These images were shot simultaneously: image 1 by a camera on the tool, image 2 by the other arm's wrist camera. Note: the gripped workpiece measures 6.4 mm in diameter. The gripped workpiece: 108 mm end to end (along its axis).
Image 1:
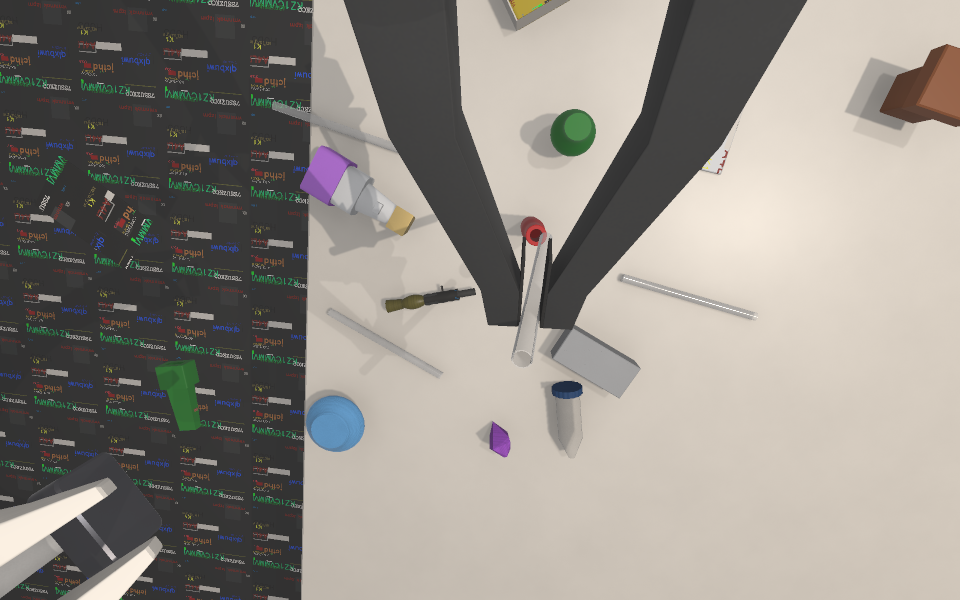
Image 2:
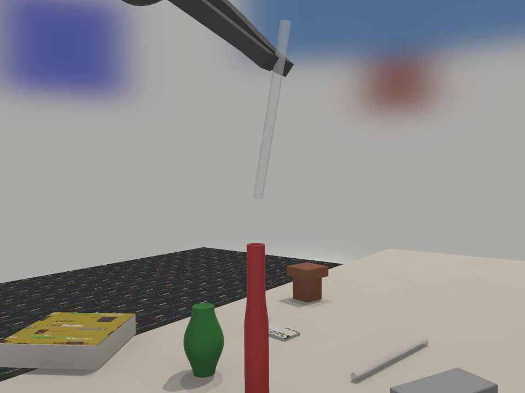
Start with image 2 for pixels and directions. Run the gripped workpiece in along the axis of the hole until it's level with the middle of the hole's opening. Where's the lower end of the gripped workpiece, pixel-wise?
[258, 243]

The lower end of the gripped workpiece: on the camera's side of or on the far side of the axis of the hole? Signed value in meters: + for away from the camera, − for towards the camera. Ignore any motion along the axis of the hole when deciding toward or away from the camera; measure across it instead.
0.0033

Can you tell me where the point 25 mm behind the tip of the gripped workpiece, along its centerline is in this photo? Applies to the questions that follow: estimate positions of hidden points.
[263, 160]

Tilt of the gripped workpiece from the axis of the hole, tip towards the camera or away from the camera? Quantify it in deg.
14° away

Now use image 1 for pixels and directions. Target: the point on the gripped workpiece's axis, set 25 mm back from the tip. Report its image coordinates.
[542, 256]

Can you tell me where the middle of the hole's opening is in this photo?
[536, 235]

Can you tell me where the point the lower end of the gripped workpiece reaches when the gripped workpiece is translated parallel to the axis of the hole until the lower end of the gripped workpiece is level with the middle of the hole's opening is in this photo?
[542, 234]

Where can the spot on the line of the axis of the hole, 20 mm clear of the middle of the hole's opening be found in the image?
[537, 237]

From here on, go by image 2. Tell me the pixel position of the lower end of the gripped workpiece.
[257, 197]

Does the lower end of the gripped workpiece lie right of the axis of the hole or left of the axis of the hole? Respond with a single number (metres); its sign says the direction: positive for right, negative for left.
0.0015

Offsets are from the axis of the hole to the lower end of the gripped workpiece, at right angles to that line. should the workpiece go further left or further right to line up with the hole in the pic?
further left

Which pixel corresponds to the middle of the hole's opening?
[255, 244]

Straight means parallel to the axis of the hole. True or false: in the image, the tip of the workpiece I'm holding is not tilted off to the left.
False

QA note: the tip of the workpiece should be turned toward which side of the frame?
Right

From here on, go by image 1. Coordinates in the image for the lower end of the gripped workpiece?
[546, 238]

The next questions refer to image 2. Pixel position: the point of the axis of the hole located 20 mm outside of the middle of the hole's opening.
[255, 213]
